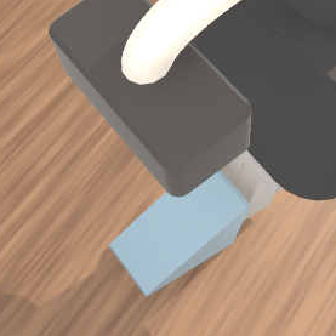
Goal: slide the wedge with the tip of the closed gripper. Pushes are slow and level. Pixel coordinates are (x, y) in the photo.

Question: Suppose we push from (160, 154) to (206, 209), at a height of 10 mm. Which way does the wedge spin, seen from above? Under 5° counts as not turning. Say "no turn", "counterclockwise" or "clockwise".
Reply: clockwise
